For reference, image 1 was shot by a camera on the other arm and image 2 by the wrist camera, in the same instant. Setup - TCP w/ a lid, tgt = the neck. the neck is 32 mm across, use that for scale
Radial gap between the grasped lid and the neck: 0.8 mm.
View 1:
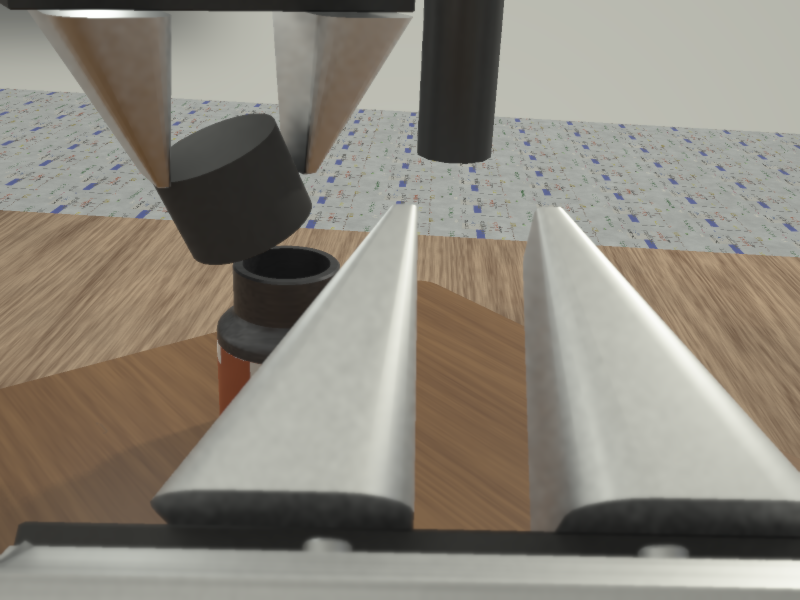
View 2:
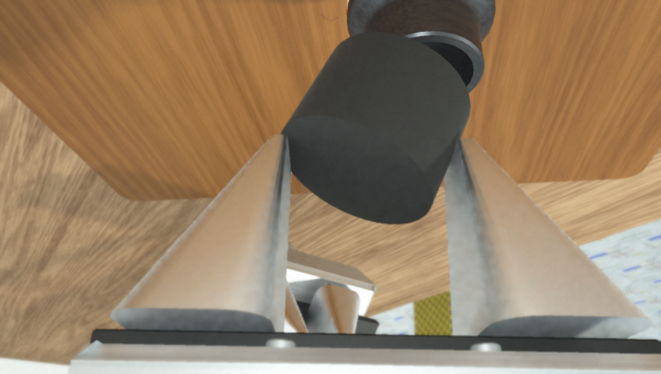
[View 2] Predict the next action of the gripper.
Swing the lid's rear end 23° right and 7° farther from the camera, pivoting on its leading end. Shift the lid 7.4 mm right and 7.0 mm farther from the camera. Then guide it straight on.
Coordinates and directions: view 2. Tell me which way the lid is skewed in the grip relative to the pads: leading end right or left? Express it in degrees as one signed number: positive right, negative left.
24
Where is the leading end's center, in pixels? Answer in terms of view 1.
(252, 227)
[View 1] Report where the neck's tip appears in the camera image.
(286, 262)
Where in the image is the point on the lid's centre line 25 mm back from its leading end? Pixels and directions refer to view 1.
(215, 153)
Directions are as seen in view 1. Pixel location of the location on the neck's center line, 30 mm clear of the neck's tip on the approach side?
(286, 164)
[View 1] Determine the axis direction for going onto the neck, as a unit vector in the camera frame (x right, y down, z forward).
[-0.05, 0.92, 0.39]
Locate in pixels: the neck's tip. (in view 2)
(424, 76)
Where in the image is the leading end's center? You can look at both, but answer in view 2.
(396, 93)
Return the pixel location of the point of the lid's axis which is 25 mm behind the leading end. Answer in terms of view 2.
(357, 167)
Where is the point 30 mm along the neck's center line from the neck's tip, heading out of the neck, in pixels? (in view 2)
(431, 171)
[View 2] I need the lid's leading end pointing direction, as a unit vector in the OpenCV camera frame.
[0.42, -0.78, 0.47]
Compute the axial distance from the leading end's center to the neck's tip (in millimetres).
10.5 mm
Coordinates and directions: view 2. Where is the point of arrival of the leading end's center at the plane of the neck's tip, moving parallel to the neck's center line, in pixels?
(395, 61)
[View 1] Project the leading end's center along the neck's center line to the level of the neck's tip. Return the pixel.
(252, 260)
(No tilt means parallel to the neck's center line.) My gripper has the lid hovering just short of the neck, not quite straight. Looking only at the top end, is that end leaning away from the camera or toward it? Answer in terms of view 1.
Toward the camera.
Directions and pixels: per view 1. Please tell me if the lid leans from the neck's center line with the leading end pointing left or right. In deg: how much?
right, 23°
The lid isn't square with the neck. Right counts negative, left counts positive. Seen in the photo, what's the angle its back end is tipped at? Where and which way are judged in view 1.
23°
